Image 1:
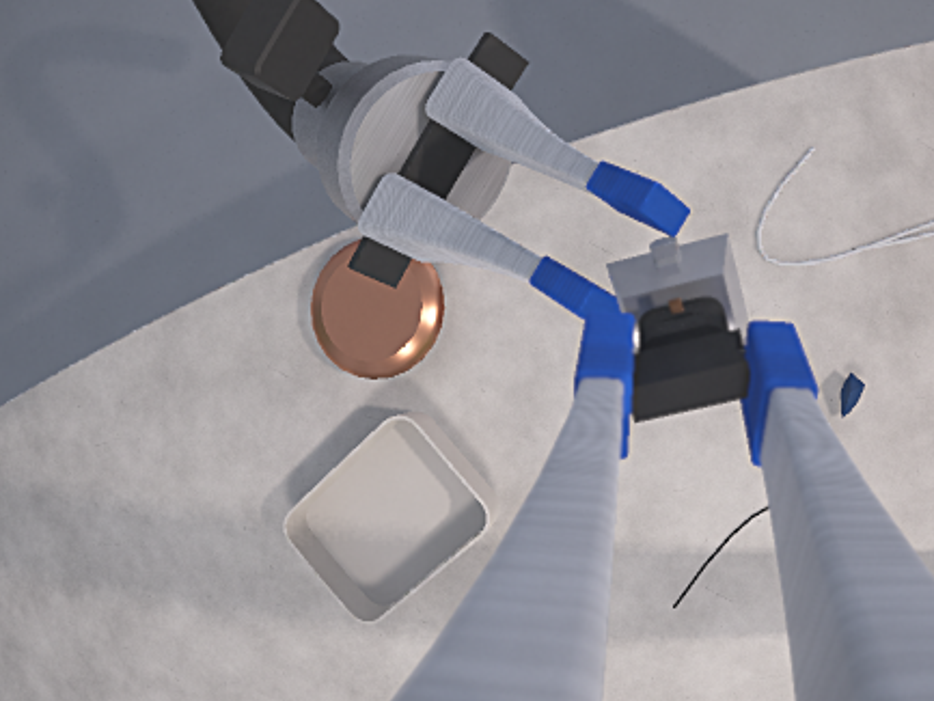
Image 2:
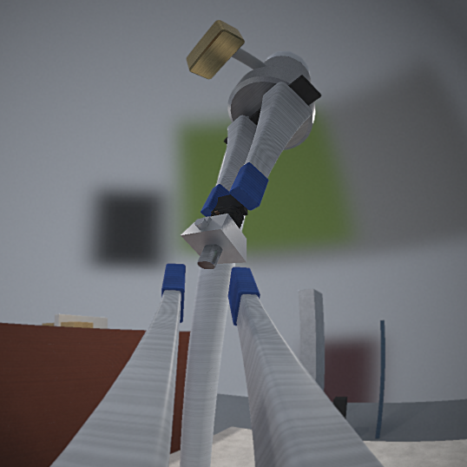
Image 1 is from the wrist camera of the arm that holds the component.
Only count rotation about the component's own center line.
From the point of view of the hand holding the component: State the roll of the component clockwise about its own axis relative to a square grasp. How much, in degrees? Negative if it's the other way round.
-18
